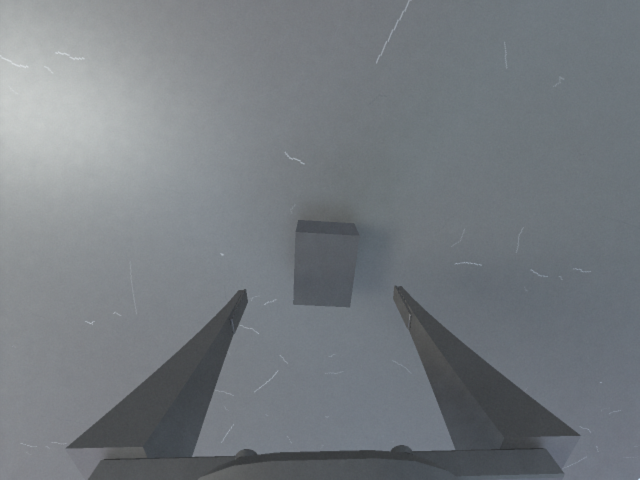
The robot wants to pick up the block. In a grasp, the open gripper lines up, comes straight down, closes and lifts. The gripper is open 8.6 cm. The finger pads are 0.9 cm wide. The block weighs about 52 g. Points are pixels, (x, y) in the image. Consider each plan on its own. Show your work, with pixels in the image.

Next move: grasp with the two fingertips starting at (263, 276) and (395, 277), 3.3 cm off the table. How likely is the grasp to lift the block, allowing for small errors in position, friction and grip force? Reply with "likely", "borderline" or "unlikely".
Way in: clear.
Between the pads: nothing. They close 0.7 cm short of it.
Answer: unlikely

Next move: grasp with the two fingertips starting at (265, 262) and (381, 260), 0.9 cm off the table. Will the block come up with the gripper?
Way in: clear.
The fingers overlap it by 1.7 cm from their tips.
Width at the pads: 4.1 cm
Once gripped, the pads press on it about 5° from head-on.
Weight: about 52 g
Center of mass: (324, 263), 0.1 cm horizontally from the middle of where it's gripped
The pads can hold that.
Answer: Yes

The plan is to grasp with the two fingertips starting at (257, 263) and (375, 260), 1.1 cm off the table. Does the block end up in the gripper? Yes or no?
Way in: clear.
The fingers overlap it by 1.5 cm from their tips.
Width at the pads: 4.1 cm
Once gripped, the pads press on it head-on.
Weight: about 52 g
Center of mass: (324, 263), 0.1 cm horizontally from the middle of where it's gripped
The pads can hold that.
Answer: Yes
